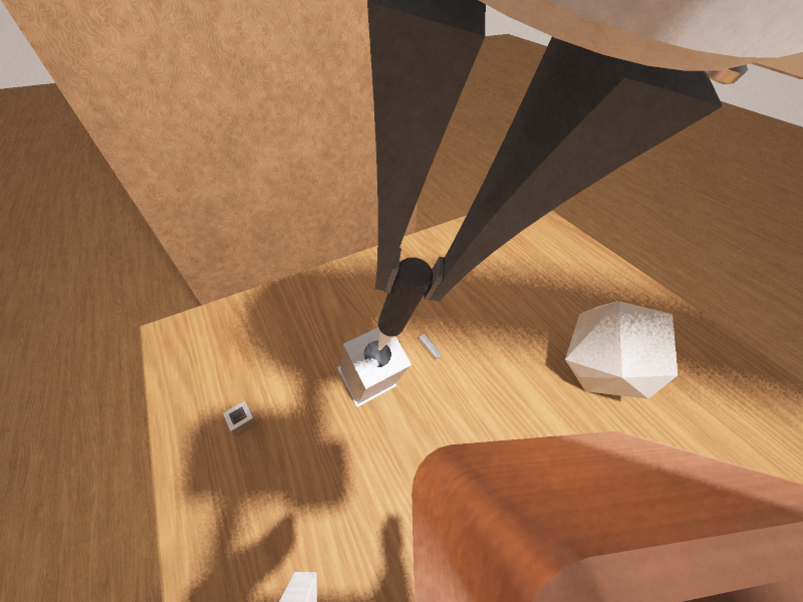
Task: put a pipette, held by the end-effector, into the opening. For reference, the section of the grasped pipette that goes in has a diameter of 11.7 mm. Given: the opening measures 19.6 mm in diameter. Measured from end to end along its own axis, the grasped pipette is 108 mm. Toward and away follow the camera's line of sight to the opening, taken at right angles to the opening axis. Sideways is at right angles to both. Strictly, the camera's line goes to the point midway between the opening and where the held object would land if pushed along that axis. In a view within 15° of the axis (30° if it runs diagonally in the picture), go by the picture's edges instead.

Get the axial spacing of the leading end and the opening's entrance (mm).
8.9 mm

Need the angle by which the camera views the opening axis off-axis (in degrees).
18°

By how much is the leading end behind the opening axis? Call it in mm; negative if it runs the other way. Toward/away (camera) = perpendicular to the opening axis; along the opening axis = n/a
1.0

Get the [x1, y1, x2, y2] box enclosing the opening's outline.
[364, 340, 391, 367]

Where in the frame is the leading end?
[379, 348]

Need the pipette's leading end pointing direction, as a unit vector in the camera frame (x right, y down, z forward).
[-0.18, 0.41, 0.89]

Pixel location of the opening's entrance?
[377, 353]

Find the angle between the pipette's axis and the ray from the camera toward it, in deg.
18°

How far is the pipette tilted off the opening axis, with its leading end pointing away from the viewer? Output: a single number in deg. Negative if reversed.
1

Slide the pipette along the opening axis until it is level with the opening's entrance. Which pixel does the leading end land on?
[378, 352]
